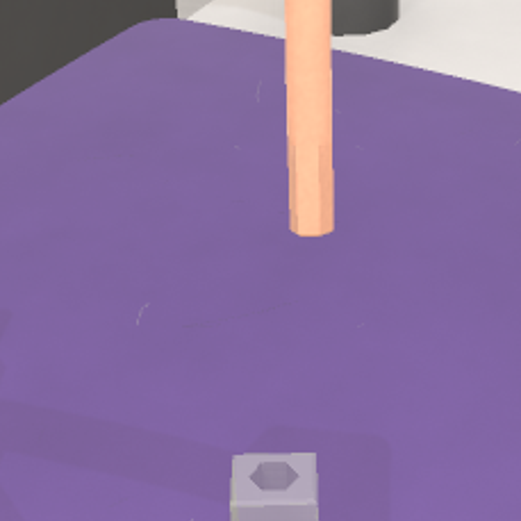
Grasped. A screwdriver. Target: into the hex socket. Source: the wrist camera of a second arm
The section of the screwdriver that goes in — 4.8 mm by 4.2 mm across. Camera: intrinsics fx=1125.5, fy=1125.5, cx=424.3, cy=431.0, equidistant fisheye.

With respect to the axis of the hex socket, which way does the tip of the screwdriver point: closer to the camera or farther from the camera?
Closer
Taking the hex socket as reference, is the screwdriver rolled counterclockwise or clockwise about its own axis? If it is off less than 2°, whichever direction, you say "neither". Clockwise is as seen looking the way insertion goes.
Clockwise
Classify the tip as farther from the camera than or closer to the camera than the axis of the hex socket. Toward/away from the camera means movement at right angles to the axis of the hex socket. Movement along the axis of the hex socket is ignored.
Farther
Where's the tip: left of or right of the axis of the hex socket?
Right
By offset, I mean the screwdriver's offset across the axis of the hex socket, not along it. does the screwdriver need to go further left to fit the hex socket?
yes
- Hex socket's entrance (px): [273, 476]
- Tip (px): [311, 232]
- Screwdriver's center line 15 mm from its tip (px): [309, 96]
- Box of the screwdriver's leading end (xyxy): [291, 227, 332, 237]
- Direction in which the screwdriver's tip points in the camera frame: [-0.01, 0.91, 0.42]
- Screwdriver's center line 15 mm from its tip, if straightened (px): [311, 104]
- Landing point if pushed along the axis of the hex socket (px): [313, 347]
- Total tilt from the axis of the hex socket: 13°
